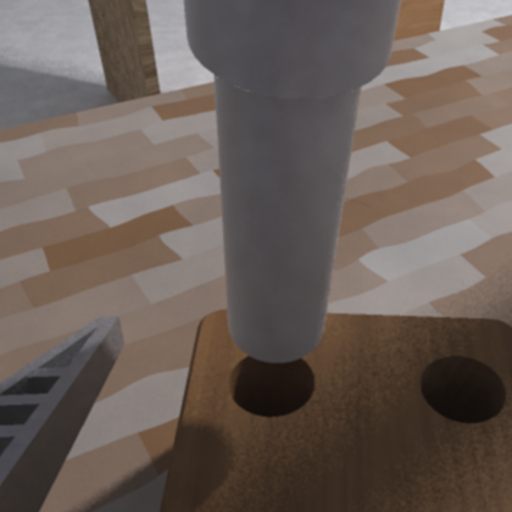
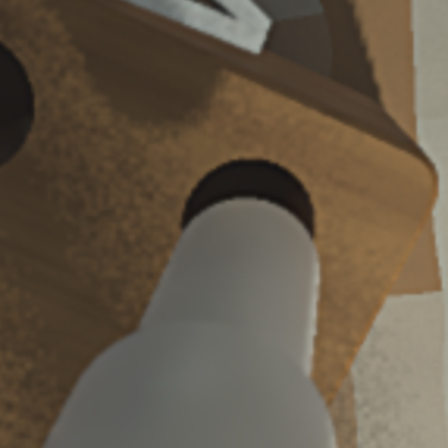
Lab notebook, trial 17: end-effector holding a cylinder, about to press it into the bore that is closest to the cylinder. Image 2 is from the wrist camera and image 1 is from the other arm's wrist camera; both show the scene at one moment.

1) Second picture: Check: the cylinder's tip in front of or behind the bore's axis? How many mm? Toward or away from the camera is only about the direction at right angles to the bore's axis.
0.2 mm behind

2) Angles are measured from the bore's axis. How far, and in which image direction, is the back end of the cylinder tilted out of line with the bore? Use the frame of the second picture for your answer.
8° to the left

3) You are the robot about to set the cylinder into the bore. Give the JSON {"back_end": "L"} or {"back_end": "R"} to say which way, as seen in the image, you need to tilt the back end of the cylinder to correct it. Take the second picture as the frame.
{"back_end": "R"}

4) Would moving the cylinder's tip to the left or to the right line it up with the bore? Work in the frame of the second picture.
Right

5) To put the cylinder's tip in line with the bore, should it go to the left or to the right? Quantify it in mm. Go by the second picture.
1.8 mm right
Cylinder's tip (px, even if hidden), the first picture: (276, 328)
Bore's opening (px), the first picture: (272, 381)
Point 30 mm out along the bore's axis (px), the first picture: (268, 281)
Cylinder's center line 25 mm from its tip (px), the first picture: (280, 241)
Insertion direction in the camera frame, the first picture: [-0.04, 0.69, 0.72]
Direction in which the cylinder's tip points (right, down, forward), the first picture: [-0.10, 0.58, 0.81]
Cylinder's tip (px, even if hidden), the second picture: (246, 268)
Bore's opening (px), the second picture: (248, 226)
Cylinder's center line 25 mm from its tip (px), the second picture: (230, 328)
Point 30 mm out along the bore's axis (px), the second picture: (266, 288)
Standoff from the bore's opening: 18.6 mm
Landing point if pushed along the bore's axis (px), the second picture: (236, 231)
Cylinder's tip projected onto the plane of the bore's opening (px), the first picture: (277, 386)

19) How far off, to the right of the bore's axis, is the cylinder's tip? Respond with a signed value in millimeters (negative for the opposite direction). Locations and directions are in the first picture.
1.2

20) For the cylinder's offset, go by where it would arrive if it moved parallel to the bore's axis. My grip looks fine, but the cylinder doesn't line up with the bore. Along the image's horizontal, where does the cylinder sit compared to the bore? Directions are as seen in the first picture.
To the right of it.

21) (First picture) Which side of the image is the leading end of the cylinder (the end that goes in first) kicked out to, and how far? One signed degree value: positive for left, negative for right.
2°

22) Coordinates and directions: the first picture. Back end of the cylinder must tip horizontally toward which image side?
Left
